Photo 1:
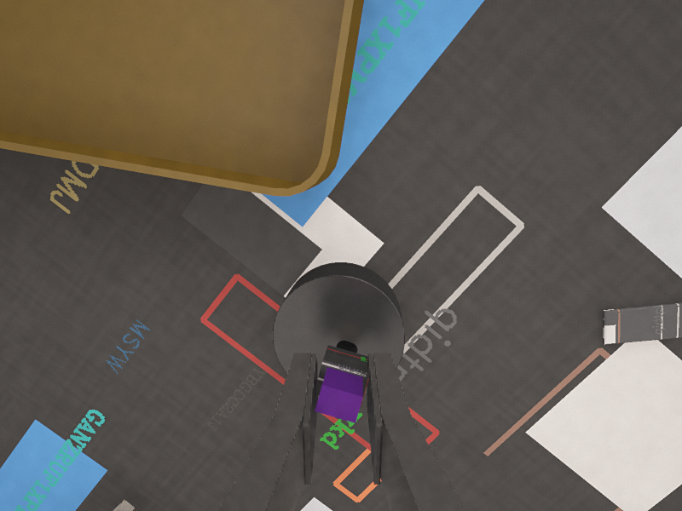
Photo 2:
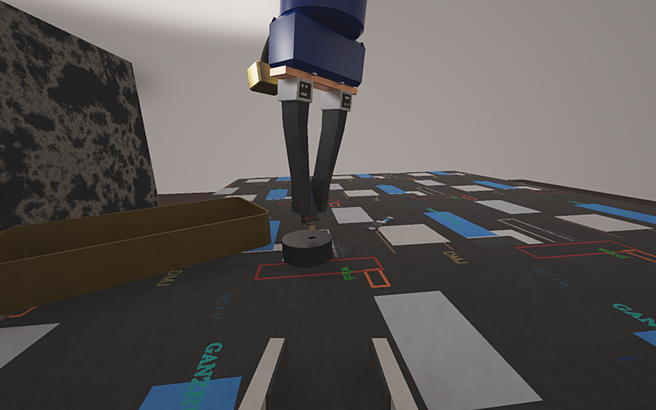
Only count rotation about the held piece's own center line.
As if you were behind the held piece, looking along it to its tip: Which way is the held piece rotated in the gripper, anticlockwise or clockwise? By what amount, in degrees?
Clockwise, 15.5°

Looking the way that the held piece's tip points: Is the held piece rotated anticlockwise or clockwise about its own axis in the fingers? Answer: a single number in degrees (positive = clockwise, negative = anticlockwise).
15.5

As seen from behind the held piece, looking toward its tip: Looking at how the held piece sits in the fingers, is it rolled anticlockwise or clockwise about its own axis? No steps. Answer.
Clockwise

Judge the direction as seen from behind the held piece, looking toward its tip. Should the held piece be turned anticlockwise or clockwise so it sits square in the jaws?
Anticlockwise
